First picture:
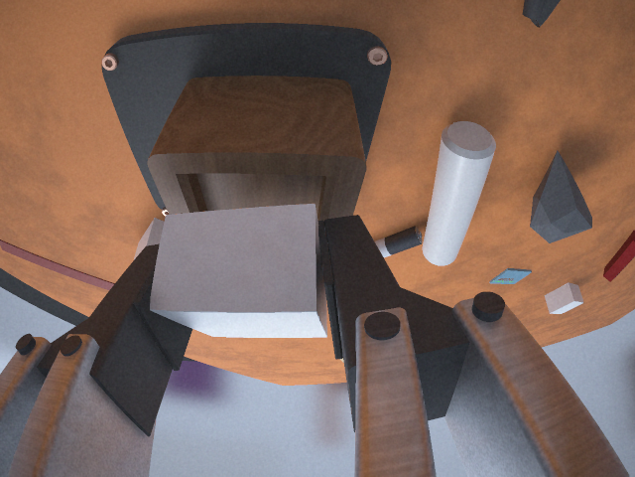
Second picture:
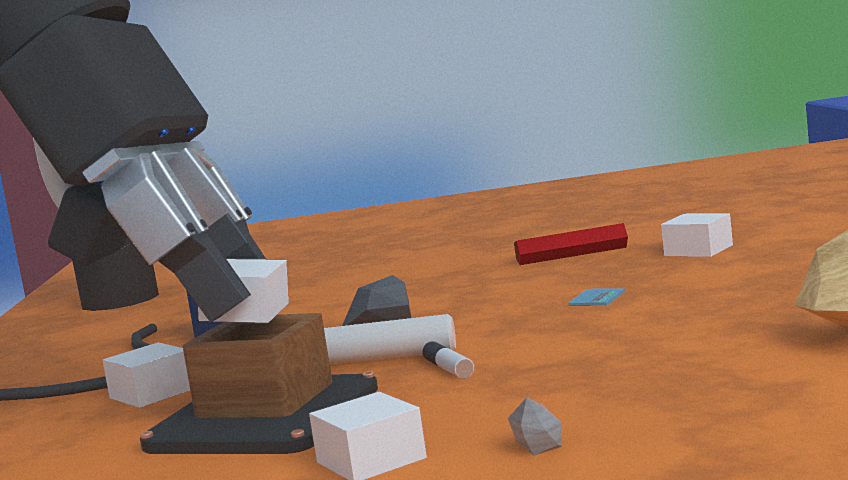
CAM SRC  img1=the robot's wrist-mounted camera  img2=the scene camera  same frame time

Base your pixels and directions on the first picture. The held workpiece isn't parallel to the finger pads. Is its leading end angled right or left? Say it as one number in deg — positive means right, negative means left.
6
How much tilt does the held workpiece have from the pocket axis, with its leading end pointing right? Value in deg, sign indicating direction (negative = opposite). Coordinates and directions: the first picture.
-1
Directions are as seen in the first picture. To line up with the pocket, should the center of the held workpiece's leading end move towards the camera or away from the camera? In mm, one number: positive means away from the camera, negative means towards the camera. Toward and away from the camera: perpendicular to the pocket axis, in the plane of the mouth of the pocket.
3
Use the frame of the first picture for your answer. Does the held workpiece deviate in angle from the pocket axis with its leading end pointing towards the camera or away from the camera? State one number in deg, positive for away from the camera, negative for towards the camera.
-7
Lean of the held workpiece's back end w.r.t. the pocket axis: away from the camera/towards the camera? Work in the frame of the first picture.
Away
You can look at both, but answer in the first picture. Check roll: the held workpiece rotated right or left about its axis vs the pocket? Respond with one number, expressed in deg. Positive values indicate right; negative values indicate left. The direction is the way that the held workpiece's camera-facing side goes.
-10
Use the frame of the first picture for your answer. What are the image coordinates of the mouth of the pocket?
(258, 222)
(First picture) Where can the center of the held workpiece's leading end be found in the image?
(255, 242)
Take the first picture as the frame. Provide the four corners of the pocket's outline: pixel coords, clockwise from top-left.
(184, 179), (326, 182), (315, 254), (210, 251)
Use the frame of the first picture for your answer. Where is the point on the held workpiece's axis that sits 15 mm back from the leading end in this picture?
(251, 299)
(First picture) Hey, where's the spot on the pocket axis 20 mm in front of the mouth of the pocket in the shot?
(252, 288)
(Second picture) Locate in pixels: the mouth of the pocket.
(253, 329)
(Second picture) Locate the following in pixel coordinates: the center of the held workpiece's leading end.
(244, 312)
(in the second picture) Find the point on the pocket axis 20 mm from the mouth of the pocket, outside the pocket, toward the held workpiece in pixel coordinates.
(246, 288)
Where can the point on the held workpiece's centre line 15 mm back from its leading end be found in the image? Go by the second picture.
(242, 281)
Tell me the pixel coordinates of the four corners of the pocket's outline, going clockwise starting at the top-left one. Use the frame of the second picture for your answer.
(204, 340), (239, 320), (301, 317), (268, 338)
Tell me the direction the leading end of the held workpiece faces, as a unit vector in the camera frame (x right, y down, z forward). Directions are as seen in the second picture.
[0.02, 0.98, 0.22]
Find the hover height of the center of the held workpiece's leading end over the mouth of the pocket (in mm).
9
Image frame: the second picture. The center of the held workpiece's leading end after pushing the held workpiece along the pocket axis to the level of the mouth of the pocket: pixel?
(247, 329)
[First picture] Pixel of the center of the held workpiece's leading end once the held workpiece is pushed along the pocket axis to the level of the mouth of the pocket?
(257, 215)
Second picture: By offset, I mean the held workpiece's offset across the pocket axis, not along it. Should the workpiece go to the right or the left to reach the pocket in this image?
The right
